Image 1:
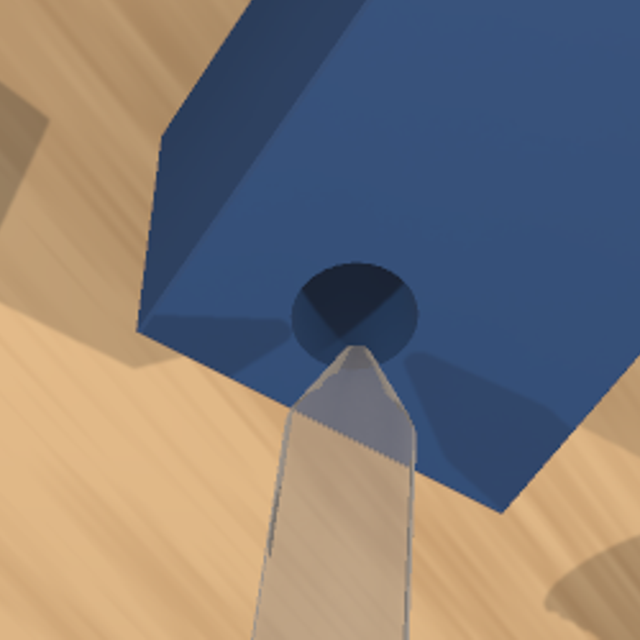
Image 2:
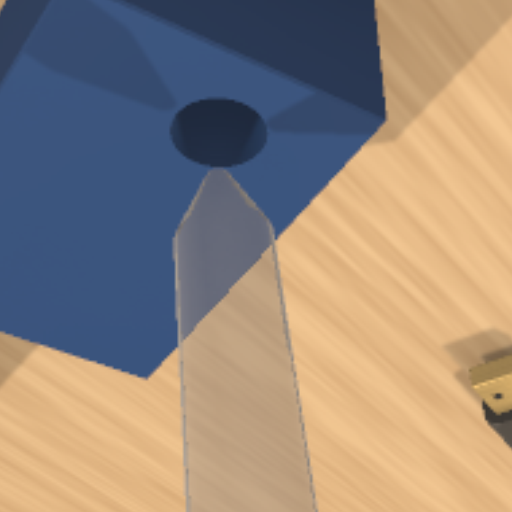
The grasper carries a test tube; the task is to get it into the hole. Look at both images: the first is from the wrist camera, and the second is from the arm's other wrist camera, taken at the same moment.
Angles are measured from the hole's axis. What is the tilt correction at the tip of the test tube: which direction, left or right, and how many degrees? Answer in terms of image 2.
Right, 7°
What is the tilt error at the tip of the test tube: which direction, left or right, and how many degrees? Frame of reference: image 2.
Left, 7°
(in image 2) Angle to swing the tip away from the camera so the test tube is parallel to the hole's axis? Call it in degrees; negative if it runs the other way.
-5
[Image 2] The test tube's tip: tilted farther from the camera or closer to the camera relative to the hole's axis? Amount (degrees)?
Farther, 5 deg
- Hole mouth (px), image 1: (354, 317)
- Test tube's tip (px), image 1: (357, 357)
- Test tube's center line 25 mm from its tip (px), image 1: (334, 595)
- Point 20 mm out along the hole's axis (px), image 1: (373, 468)
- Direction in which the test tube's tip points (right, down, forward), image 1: [0.12, -0.45, 0.89]
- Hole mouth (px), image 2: (218, 133)
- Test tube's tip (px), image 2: (217, 176)
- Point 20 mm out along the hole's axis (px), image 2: (207, 275)
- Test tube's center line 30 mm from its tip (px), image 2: (242, 415)
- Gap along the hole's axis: 0.0064 m
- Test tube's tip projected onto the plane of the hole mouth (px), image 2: (221, 135)
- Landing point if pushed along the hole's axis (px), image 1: (352, 313)
